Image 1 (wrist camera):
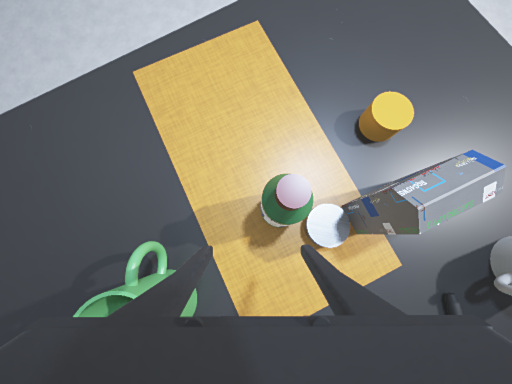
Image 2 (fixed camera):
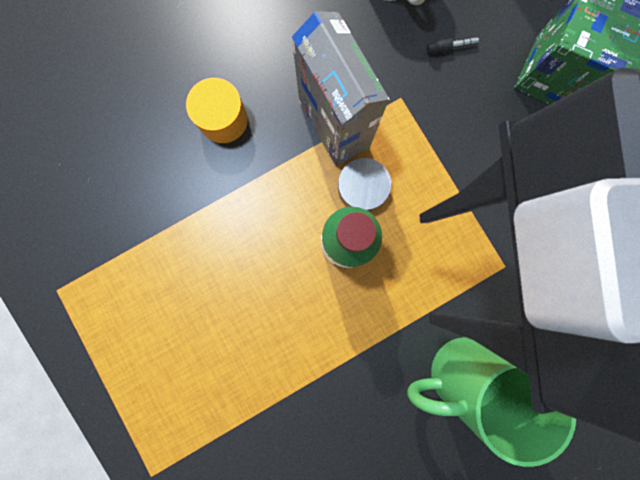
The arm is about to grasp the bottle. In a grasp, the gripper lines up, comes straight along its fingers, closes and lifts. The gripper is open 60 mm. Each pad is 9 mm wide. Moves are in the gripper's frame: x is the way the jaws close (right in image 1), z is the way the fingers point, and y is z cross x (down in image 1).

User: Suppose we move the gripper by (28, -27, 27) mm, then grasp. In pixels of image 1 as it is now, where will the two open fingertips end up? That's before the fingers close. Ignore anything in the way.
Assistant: (254, 205) and (329, 205)

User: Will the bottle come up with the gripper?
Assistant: No
